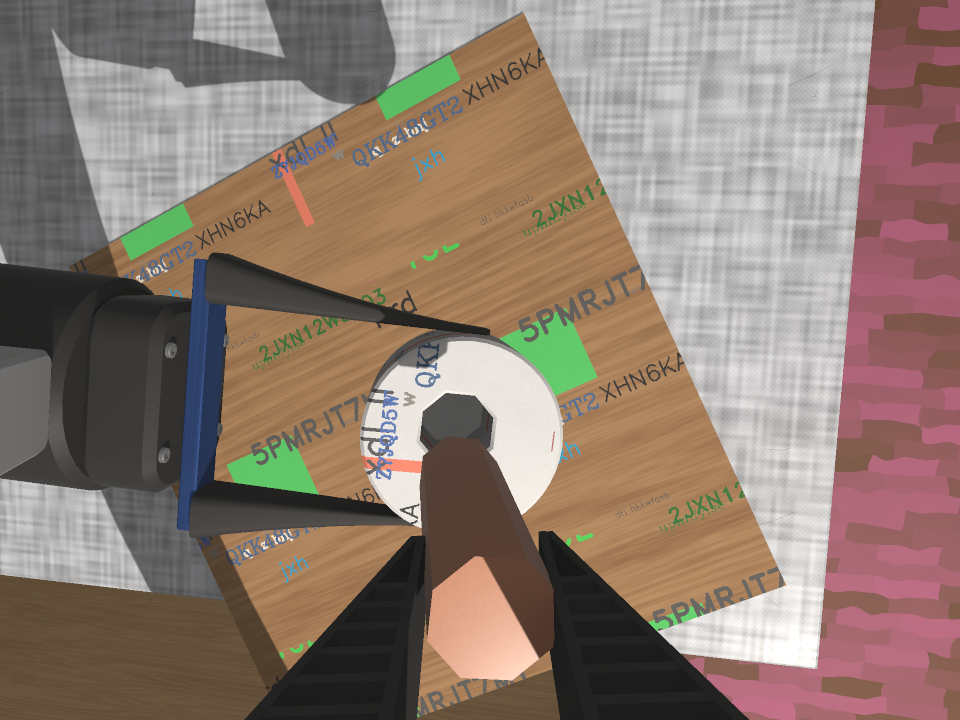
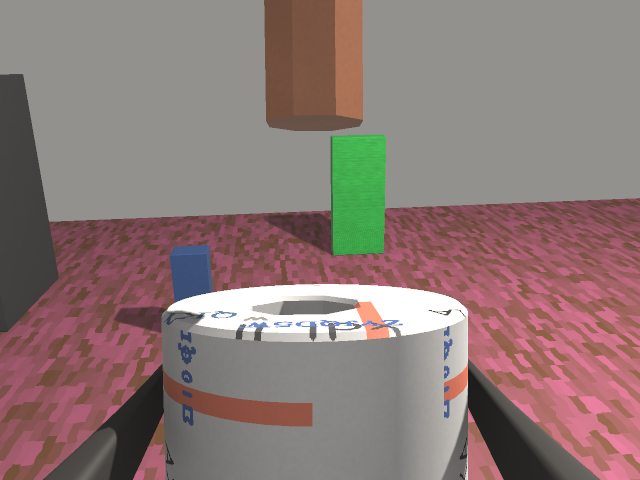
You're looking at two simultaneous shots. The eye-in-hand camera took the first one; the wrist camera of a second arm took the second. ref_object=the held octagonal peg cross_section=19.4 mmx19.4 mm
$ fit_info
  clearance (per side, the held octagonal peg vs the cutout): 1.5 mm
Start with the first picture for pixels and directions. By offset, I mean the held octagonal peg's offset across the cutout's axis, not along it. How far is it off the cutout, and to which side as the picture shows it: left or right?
2 mm to the left
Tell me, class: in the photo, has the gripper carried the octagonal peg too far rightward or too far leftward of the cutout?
It has carried it too far leftward.
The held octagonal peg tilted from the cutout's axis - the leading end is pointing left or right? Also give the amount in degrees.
Left, 0.1°
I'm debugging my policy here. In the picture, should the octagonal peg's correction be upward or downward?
Upward
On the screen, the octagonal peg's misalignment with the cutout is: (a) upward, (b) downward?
(b) downward
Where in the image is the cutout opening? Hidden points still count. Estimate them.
[456, 429]
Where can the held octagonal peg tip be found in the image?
[458, 474]
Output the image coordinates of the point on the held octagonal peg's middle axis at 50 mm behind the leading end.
[477, 552]
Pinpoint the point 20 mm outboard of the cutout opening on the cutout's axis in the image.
[461, 445]
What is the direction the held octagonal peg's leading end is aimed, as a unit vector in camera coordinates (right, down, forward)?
[-0.10, -0.13, 0.99]
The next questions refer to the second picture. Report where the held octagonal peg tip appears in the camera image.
[314, 123]
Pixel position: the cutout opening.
[302, 304]
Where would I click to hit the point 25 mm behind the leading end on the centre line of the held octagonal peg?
[313, 0]
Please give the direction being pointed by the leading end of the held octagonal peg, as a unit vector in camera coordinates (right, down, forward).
[0.01, 1.00, 0.04]
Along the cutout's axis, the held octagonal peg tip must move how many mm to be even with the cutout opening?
38 mm
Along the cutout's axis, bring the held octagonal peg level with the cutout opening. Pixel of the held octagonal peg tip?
[317, 305]
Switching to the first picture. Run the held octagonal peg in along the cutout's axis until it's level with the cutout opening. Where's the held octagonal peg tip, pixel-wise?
[450, 439]
